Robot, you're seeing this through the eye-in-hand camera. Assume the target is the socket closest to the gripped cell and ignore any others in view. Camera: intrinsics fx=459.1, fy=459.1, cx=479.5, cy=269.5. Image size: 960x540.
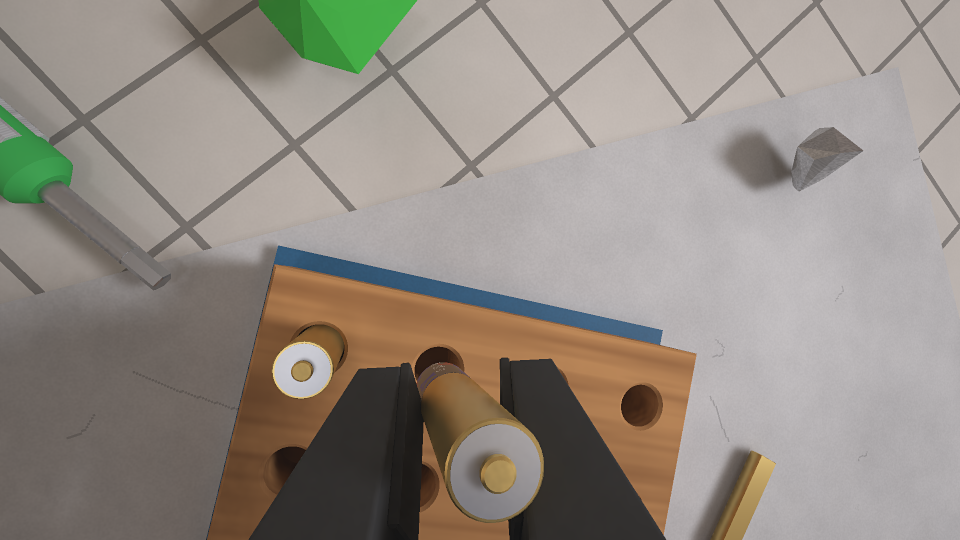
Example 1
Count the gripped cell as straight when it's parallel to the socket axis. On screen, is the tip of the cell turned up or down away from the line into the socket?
down
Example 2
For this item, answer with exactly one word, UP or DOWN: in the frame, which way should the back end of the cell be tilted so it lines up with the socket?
DOWN
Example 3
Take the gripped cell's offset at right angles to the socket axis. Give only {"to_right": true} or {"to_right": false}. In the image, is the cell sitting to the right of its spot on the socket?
{"to_right": false}
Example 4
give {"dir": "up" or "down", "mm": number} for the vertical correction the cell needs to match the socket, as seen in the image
{"dir": "down", "mm": 0.8}
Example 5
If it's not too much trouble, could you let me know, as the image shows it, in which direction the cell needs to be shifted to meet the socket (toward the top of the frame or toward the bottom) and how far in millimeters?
Toward the bottom of the frame, 0.8 mm
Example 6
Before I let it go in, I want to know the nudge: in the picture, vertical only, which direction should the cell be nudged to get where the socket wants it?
Down
